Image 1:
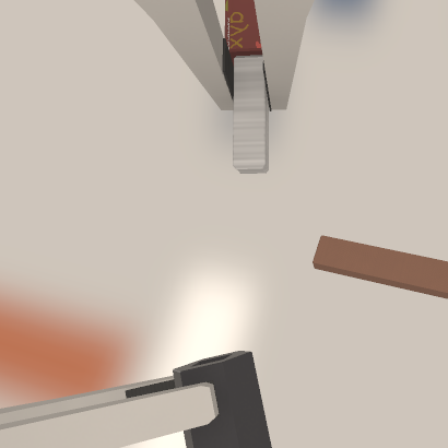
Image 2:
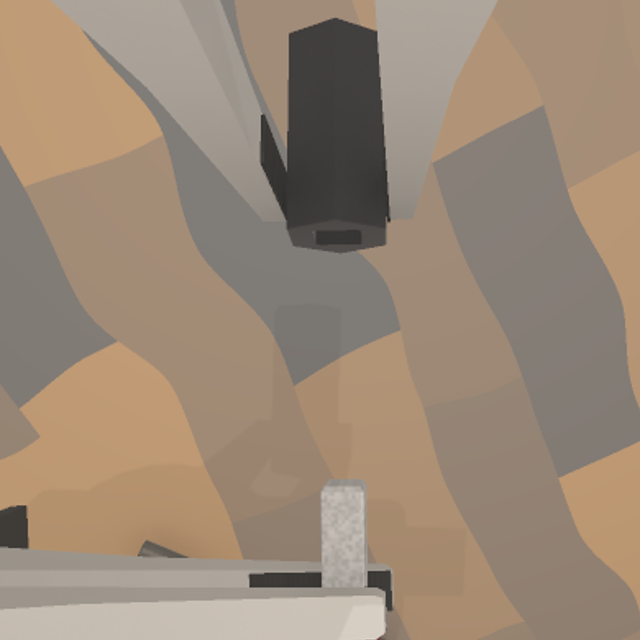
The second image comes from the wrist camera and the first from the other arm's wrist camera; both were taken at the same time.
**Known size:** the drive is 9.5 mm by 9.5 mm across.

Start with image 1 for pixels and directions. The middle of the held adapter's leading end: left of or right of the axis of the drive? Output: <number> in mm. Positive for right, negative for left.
-10.7
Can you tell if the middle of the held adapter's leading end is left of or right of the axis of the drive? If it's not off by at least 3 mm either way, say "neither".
left
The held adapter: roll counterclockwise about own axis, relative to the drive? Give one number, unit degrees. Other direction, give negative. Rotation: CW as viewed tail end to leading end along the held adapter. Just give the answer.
3
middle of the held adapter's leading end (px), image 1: (211, 360)
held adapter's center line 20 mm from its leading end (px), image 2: (338, 148)
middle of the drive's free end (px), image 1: (251, 171)
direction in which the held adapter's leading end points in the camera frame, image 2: [0.02, 0.97, -0.23]
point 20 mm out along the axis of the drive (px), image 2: (343, 392)
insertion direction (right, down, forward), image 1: [-0.01, -0.99, 0.16]
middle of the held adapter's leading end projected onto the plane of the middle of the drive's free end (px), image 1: (214, 172)
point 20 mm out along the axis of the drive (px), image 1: (250, 239)
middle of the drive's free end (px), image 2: (344, 482)
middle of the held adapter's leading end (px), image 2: (338, 237)
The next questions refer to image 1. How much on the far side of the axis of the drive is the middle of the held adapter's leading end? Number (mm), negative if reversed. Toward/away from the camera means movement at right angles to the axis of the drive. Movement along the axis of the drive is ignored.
2.4
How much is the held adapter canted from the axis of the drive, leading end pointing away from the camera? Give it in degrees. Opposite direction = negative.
3
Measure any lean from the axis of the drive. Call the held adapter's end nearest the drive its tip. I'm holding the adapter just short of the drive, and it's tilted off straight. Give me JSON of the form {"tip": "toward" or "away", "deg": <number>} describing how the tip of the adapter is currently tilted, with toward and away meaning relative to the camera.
{"tip": "away", "deg": 3}
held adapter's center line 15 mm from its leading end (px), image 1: (222, 415)
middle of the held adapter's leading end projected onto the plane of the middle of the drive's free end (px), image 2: (340, 494)
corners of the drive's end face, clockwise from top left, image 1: (235, 169), (262, 168), (266, 173), (240, 174)
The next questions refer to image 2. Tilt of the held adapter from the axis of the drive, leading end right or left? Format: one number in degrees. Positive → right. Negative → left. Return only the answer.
-1
